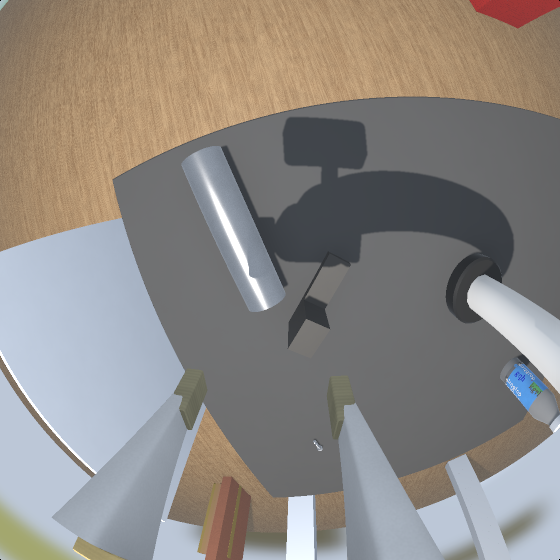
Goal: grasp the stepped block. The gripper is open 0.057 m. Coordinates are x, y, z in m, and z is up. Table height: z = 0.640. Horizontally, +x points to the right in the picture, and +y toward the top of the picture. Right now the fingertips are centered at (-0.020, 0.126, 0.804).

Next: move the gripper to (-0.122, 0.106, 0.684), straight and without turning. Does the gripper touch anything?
No.
